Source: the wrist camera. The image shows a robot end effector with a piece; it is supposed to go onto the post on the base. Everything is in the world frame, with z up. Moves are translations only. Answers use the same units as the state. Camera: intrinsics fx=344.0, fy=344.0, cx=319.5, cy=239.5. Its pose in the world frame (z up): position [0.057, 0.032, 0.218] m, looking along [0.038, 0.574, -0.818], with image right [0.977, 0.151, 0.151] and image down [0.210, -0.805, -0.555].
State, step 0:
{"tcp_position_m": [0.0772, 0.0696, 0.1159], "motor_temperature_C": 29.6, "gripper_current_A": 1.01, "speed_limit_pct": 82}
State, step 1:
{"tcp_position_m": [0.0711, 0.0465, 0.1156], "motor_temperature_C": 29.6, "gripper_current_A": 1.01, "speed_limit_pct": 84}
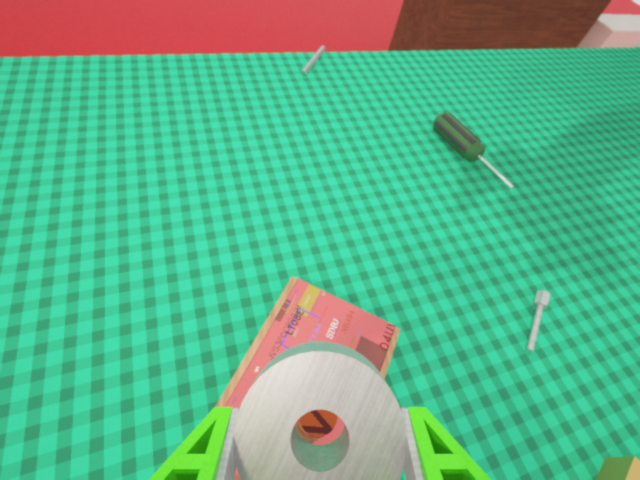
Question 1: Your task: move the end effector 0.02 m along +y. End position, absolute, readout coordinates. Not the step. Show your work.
Now at [0.0711, 0.0465, 0.1156]
Move by [0.0000, 0.0200, 0.0000]
x: 0.0711 + 0.0000 = 0.0711
y: 0.0465 + 0.0200 = 0.0665
z: 0.1156 + 0.0000 = 0.1156
Answer: [0.0711, 0.0665, 0.1156]
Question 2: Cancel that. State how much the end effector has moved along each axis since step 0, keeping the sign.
[-0.0061, -0.0231, -0.0003]
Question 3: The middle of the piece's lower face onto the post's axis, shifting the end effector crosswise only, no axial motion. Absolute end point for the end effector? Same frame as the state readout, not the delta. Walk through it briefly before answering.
Now at [0.0711, 0.0465, 0.1156]
Move by [0.0021, 0.0041, 0.0000]
x: 0.0711 + 0.0021 = 0.0732
y: 0.0465 + 0.0041 = 0.0506
z: 0.1156 + 0.0000 = 0.1156
Answer: [0.0732, 0.0506, 0.1156]
